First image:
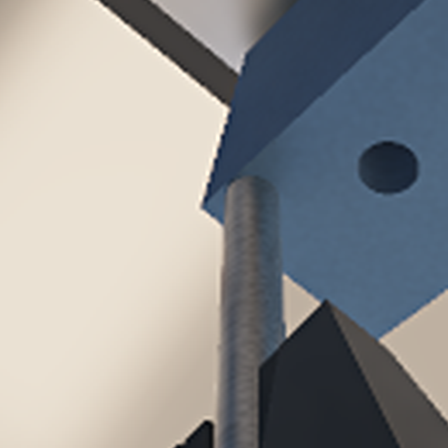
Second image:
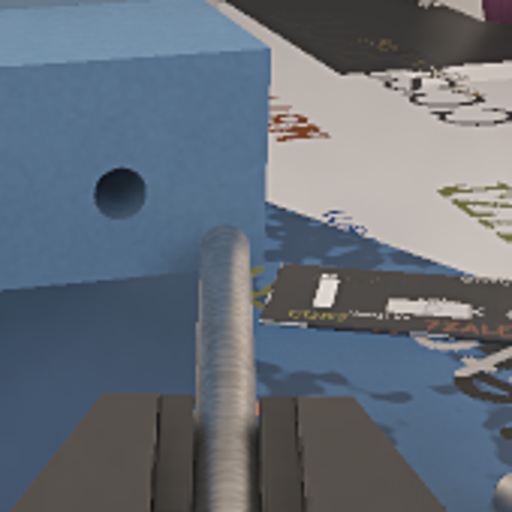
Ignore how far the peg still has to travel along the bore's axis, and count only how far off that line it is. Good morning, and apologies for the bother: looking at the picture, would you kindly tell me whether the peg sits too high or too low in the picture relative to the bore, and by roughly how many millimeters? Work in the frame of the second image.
Too low, by 5.1 mm
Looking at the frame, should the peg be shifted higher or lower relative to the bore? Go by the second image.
Higher
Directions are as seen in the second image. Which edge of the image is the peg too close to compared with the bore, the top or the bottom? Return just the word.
bottom
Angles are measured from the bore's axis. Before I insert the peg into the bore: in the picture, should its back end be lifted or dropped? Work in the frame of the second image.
Lifted
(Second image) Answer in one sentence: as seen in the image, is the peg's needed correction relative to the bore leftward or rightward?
Its needed correction is leftward.
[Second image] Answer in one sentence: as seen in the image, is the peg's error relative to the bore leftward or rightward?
Its error is rightward.
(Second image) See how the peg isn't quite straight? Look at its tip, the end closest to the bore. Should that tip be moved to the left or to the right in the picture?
Left
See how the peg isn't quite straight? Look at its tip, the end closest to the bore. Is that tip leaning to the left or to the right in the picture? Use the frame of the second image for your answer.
Right
